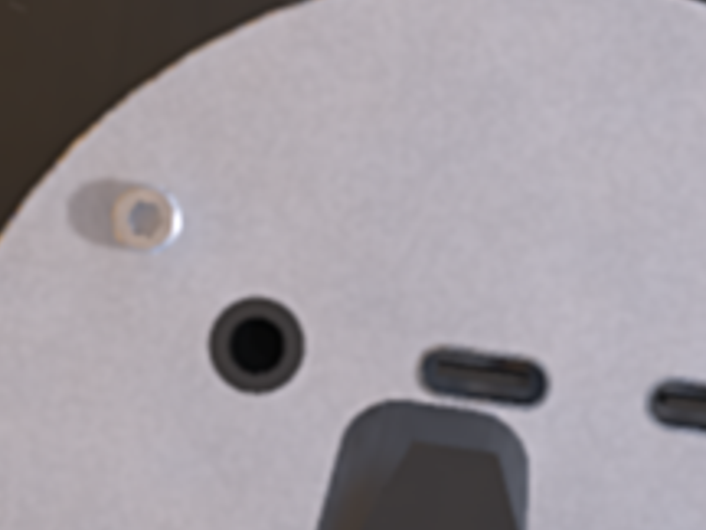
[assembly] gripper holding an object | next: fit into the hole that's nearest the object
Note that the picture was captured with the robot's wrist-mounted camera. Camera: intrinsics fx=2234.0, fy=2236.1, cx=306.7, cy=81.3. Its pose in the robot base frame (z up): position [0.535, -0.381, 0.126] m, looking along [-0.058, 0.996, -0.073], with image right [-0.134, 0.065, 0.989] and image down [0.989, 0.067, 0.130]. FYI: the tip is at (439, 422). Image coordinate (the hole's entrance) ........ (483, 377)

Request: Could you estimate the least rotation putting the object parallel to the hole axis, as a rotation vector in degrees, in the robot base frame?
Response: [-1, 0, -16]

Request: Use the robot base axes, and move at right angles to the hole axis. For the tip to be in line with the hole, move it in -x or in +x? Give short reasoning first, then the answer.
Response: Move right ≈ 3.0 mm, along [-0.13, 0.00, 0.99]
Move down in the image ≈ -1.6 mm, along [0.99, 0.00, 0.13]
x: 3.0 × -0.13 + -1.6 × 0.99 = -2.0 mm
Answer: -x

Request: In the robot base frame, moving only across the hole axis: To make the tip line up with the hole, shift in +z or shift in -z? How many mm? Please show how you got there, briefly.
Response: Move right ≈ 3.0 mm, along [-0.13, 0.00, 0.99]
Move down in the image ≈ -1.6 mm, along [0.99, 0.00, 0.13]
z: 3.0 × 0.99 + -1.6 × 0.13 = 2.8 mm
Answer: 2.8 mm +z

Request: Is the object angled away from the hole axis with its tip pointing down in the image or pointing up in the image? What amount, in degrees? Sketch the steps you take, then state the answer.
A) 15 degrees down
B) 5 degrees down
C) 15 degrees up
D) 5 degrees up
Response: Tip at (439, 422)
10 mm back along its center line: (430, 482)
If it were straight, that would be at (438, 437)
The difference has a component of 46.1 px down in the image
At about 17.42 px/mm, that's 46.1 / 17.42 = 2.6 mm
Its tail end leans asin(2.6 / 10) = 15° that way, so its tip points up in the image
Answer: C

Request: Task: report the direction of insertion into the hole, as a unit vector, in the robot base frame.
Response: [0.00, 1.00, 0.00]

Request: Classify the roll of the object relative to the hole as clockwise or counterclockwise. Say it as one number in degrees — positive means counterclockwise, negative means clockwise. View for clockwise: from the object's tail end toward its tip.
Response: 0

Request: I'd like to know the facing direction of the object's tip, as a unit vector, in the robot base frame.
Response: [-0.27, 0.96, 0.01]

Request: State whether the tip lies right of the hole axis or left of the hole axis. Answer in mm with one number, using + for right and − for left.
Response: -3.0

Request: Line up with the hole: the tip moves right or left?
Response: Right

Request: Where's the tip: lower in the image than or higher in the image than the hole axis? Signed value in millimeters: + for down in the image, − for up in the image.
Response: 1.6

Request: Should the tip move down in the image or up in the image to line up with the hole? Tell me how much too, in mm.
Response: 1.6 mm up

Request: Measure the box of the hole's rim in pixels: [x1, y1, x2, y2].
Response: [420, 348, 547, 406]

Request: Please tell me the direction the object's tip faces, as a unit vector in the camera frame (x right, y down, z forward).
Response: [0.11, -0.20, 0.97]

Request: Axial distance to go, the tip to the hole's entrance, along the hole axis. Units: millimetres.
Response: Can't tell exactly when looking along the axis: about 13 to 30 mm. A look from the side would help.

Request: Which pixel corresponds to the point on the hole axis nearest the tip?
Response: (487, 397)

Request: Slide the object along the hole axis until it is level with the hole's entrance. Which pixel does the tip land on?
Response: (441, 399)
